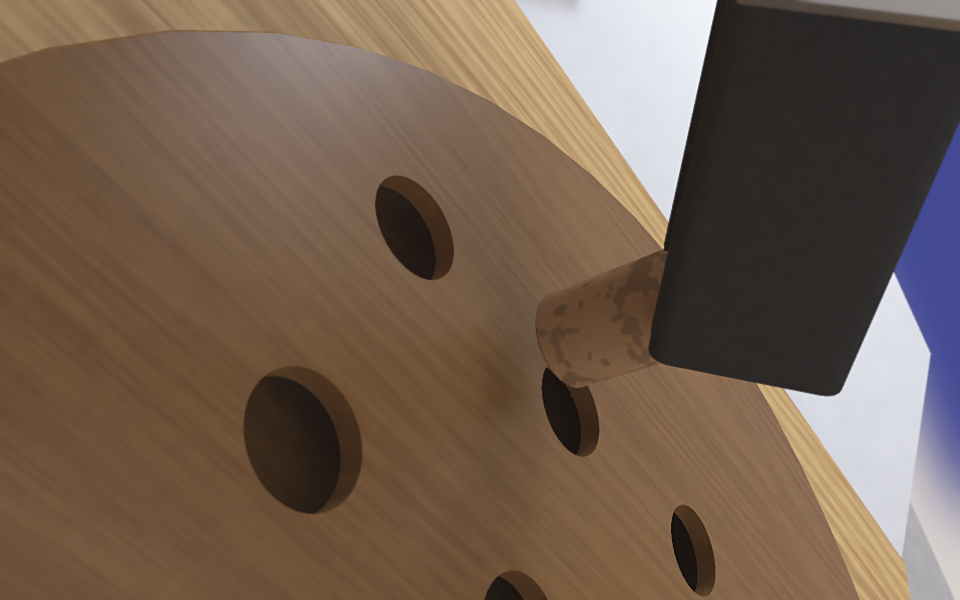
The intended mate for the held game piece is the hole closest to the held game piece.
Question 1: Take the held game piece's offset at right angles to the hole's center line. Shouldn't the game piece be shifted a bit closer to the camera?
No
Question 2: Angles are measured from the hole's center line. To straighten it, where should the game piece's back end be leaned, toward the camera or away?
It should be leaned away from the camera.
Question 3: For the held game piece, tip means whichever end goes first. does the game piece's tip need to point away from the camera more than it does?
no
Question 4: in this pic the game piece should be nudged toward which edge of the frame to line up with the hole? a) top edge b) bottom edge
b
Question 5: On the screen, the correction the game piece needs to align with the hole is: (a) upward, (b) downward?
(b) downward
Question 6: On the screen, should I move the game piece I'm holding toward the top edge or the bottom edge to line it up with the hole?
bottom
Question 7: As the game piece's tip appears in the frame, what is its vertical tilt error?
Tip tilted up
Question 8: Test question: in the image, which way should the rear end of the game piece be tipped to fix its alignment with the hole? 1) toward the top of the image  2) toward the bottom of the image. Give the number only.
1
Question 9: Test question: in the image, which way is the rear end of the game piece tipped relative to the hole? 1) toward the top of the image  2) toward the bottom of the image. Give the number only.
2
